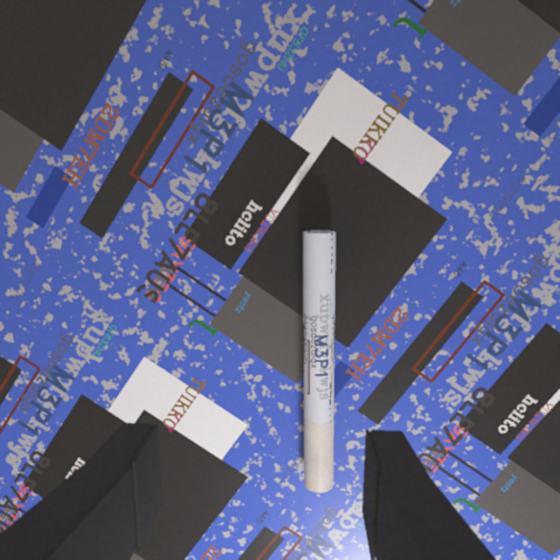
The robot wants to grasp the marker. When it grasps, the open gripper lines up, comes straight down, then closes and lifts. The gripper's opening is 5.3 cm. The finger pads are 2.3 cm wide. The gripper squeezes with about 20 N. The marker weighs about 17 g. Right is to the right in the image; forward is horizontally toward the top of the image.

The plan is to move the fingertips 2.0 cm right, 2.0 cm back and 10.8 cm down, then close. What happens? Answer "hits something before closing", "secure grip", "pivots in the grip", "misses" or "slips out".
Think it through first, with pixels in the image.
Open fingertips: (267, 374) and (375, 377)
Their height above the table: 2.5 cm
Way in: clear.
Between the pads: nothing. They close 0.9 cm short of it.
Answer: misses

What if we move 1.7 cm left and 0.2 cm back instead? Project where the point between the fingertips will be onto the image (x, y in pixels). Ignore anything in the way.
(195, 473)

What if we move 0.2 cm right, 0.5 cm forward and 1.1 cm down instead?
(271, 428)

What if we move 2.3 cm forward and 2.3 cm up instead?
(250, 430)

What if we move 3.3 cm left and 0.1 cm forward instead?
(135, 461)

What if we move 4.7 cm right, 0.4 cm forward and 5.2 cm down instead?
(401, 377)

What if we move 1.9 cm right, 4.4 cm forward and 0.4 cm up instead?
(338, 310)

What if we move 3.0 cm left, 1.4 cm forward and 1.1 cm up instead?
(127, 438)
